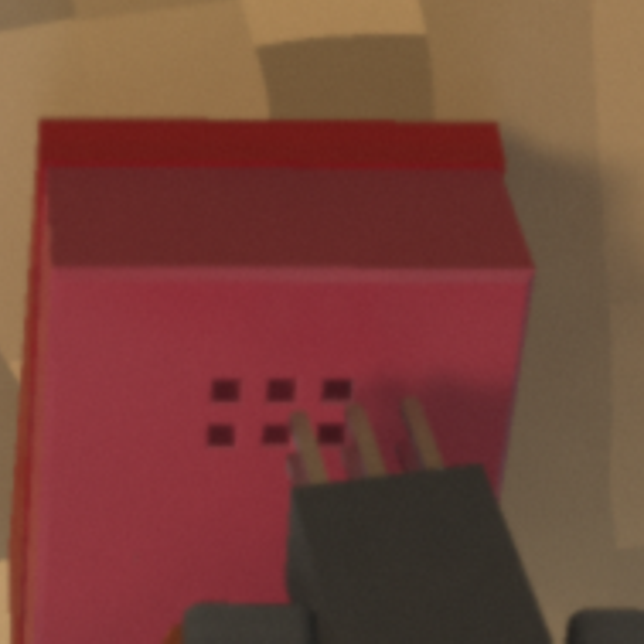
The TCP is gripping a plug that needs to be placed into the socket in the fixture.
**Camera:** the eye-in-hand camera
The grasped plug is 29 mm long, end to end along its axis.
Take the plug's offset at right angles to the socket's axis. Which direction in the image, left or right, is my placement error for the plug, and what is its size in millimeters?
Right, 4.1 mm
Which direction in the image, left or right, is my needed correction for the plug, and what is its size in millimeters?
Left, 4.1 mm
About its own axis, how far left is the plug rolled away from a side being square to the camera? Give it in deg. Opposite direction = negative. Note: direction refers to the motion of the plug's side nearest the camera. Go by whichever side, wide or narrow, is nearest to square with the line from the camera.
-17
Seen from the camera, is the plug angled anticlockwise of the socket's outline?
Yes
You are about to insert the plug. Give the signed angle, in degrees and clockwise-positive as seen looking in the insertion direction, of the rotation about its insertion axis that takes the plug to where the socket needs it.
+3°
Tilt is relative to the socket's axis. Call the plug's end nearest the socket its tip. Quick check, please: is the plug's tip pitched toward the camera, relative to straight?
Yes
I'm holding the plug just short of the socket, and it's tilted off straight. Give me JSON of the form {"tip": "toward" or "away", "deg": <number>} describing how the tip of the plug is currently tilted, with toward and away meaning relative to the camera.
{"tip": "toward", "deg": 7}
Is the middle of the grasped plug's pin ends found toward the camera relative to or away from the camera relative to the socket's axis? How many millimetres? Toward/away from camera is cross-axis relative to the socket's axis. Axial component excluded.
Toward, 0.6 mm
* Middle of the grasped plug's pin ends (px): (351, 431)
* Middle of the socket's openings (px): (280, 414)
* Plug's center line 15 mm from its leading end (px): (417, 625)
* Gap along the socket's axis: 3.5 mm
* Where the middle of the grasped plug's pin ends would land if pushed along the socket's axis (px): (343, 394)
